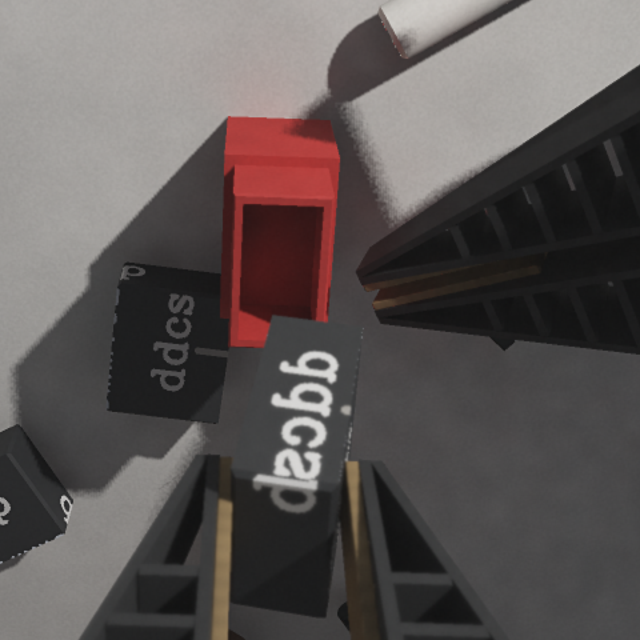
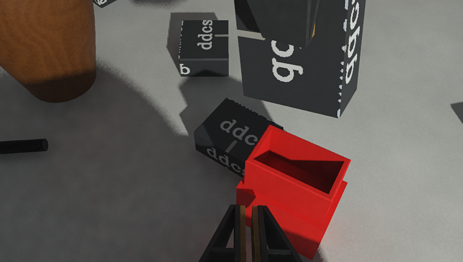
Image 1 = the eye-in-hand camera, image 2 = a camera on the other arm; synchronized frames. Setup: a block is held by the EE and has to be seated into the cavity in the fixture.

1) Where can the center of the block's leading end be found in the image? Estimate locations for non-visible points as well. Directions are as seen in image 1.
(313,384)
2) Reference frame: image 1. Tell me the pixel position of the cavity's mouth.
(279,275)
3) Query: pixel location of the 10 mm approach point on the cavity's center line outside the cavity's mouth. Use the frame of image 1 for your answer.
(281,298)
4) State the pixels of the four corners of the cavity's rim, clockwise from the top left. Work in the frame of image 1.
(243,203), (324,206), (314,342), (238,339)
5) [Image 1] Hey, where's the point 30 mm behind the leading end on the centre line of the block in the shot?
(282,539)
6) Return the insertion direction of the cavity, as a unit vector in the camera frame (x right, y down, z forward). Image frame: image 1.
[0.01, -0.39, 0.92]
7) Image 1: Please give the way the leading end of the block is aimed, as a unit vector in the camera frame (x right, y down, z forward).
[0.18, -0.57, 0.80]
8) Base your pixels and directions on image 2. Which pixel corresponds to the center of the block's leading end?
(299,94)
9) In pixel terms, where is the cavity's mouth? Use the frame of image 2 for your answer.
(298,159)
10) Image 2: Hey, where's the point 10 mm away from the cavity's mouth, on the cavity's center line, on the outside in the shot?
(302,142)
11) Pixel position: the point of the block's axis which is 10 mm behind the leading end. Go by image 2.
(299,60)
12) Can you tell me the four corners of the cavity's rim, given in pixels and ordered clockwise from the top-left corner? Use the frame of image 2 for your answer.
(271,128), (344,161), (328,194), (252,158)
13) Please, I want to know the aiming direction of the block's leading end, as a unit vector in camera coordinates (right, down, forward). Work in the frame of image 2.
[0.10, 0.78, 0.62]
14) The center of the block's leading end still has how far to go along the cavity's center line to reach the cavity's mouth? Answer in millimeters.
34.6 mm
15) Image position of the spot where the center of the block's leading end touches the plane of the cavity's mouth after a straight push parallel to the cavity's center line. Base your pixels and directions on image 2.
(285,166)
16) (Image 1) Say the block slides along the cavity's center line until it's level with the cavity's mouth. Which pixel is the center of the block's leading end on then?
(303,290)
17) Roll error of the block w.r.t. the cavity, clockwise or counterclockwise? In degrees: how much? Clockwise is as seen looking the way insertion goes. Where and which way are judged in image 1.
0 degrees
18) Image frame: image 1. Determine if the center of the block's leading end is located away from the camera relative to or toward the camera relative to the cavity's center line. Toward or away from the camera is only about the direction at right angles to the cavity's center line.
away
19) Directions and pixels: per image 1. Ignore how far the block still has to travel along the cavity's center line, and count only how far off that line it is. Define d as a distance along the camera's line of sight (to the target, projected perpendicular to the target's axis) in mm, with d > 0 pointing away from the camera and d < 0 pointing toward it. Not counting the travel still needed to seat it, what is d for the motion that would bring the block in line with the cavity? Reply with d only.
-3.3
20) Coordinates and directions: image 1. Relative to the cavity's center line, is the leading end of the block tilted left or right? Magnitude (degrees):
right, 11 degrees
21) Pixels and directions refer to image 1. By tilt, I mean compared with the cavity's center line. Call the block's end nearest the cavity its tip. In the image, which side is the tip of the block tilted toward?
Right
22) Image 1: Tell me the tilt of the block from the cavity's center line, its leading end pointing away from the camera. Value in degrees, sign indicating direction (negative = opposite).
-11
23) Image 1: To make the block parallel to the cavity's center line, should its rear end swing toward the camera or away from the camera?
toward
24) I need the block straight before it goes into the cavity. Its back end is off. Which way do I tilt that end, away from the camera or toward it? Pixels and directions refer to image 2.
Toward the camera.
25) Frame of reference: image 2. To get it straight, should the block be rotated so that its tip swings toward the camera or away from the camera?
Away from the camera
